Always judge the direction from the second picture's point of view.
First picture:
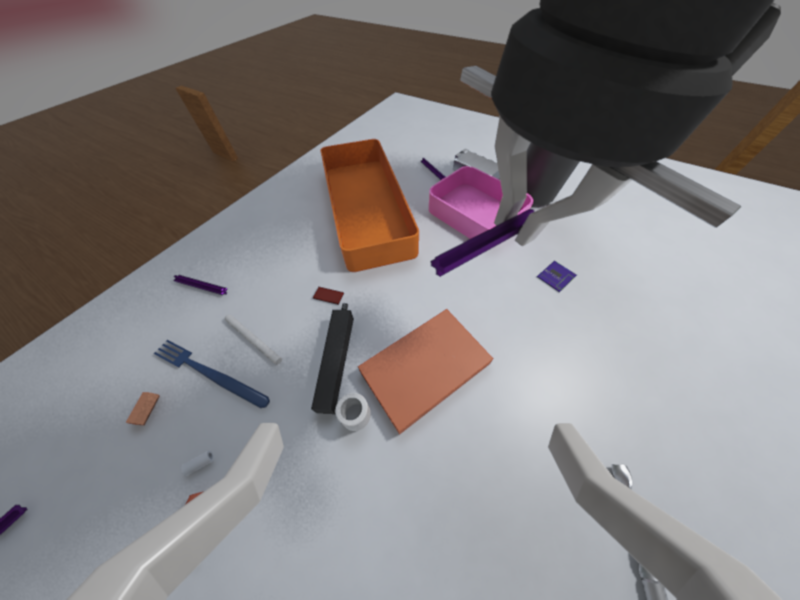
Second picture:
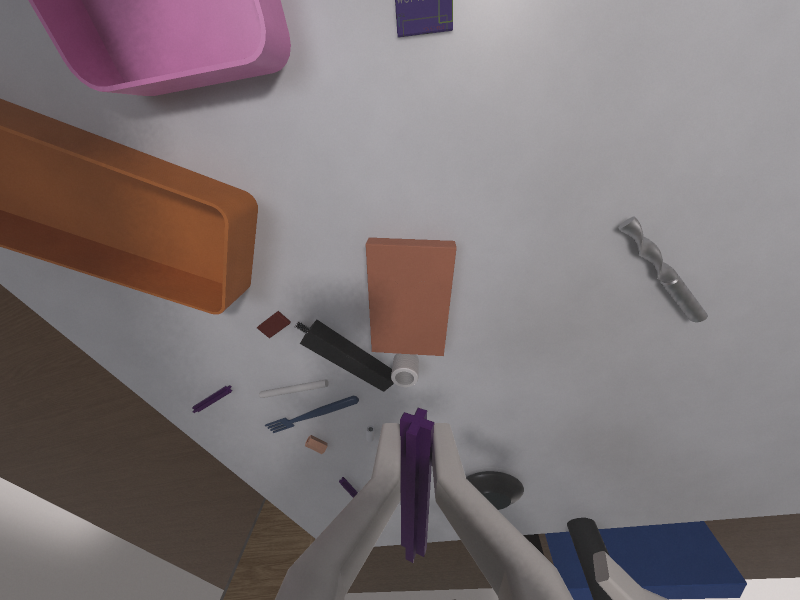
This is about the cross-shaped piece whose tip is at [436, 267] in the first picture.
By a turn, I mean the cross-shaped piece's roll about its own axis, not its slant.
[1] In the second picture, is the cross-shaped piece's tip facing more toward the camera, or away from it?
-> away

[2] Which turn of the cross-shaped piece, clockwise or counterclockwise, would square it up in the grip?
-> counterclockwise
